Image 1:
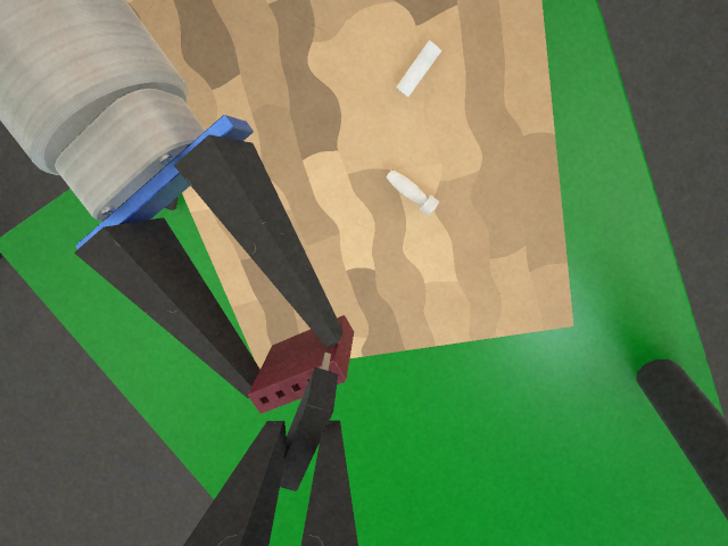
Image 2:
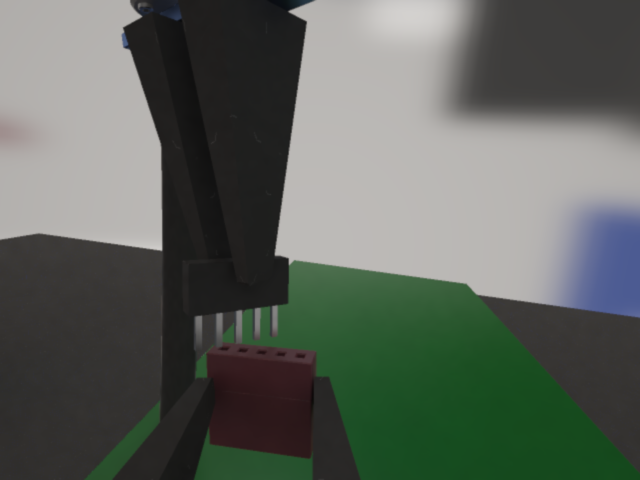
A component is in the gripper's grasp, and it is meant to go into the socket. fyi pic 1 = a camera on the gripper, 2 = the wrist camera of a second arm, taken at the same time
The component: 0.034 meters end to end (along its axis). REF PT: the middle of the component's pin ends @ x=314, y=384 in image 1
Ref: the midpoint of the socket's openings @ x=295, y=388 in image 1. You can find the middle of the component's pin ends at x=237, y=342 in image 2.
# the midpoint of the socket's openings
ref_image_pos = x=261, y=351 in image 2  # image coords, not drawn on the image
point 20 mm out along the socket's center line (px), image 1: x=285, y=421
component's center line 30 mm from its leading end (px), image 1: x=303, y=441
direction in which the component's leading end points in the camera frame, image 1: [0.05, -0.44, 0.90]
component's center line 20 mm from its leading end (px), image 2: x=238, y=294
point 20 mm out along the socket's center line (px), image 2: x=261, y=304
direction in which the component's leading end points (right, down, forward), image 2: [-0.03, 0.99, 0.11]
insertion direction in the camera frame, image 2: [-0.01, 0.99, 0.17]
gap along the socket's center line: 3 mm
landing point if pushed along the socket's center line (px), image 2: x=238, y=349
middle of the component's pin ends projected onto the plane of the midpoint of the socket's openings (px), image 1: x=316, y=380
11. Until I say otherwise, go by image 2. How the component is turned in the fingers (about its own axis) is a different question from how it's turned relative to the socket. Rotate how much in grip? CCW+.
+22°
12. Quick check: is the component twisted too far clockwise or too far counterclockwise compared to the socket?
counterclockwise
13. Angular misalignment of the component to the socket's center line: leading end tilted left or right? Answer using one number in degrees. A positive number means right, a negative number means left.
-1
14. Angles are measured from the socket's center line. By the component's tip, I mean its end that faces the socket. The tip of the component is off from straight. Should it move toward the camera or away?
away
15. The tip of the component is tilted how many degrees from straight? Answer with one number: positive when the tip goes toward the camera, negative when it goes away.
+4°
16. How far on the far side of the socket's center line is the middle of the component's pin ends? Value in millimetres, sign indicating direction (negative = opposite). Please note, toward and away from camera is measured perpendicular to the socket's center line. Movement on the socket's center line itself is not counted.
3
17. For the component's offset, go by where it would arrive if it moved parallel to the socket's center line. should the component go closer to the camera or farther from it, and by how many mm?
closer to the camera, 3 mm
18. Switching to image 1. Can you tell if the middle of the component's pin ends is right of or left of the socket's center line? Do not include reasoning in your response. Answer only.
right
